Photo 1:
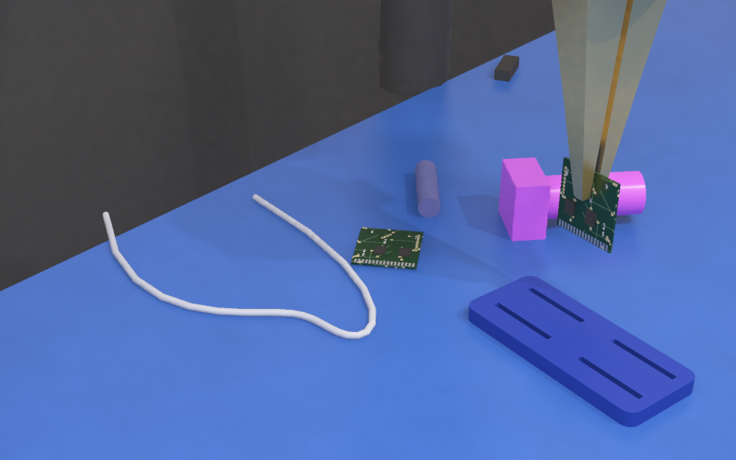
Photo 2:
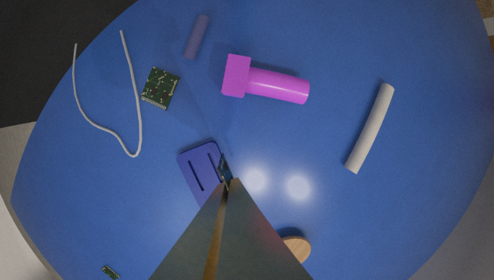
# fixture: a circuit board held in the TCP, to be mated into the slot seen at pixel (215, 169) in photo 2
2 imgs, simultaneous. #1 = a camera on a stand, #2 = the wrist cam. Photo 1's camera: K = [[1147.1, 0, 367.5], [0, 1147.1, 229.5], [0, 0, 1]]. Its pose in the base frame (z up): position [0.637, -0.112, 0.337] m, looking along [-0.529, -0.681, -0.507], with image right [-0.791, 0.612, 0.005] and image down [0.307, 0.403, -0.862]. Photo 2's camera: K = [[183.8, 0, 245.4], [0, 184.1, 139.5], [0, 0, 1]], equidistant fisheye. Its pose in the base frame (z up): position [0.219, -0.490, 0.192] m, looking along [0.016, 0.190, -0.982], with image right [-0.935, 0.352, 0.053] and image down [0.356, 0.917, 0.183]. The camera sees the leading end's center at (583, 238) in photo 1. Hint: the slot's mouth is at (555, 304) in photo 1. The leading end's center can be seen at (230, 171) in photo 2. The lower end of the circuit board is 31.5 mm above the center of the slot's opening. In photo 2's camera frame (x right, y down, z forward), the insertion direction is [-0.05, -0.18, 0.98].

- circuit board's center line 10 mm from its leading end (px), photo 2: (229, 175)

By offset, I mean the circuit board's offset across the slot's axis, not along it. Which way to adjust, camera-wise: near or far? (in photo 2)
Far.

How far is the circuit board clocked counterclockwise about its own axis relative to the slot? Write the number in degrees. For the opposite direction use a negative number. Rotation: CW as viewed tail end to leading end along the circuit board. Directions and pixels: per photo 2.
0.0
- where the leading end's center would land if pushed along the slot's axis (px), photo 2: (231, 161)
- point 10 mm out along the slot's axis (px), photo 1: (557, 288)
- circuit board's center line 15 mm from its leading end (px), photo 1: (586, 212)
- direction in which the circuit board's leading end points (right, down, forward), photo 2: [-0.05, -0.18, 0.98]

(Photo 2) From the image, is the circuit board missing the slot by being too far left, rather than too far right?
No

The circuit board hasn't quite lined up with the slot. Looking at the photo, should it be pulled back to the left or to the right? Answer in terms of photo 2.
It should be pulled back to the left.
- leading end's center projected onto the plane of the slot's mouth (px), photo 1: (577, 290)
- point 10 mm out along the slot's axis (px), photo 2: (214, 172)
